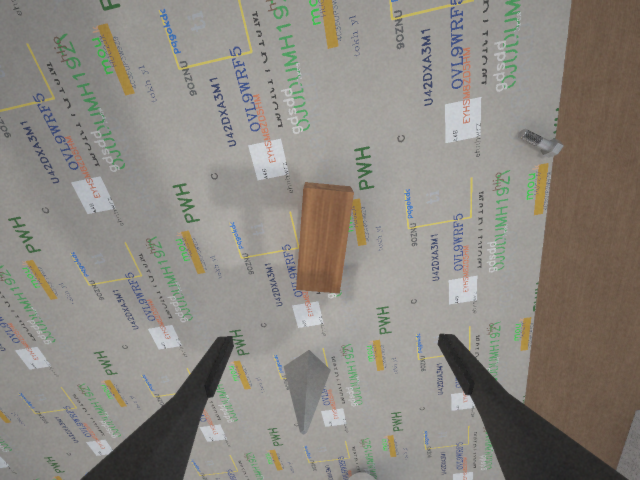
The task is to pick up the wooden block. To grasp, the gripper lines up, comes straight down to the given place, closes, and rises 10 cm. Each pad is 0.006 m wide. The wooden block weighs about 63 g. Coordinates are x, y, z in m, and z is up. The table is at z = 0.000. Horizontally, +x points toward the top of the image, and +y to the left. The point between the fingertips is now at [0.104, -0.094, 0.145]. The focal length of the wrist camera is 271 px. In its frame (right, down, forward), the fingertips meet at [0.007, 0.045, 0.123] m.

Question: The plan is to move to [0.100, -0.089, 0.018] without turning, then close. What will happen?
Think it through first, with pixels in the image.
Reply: Open fingertips: [271, 243] and [374, 242]
Their height above the table: 0.018 m
Way in: clear.
The fingers overlap it by 0.009 m from their tips.
Width at the pads: 0.041 m
Once gripped, the pads press on it about 5° from head-on.
Weight: about 63 g
Center of mass: [322, 239], 0.002 m horizontally from the middle of where it's gripped
The pads can hold that.
Answer: It's held firmly, and lifts cleanly.
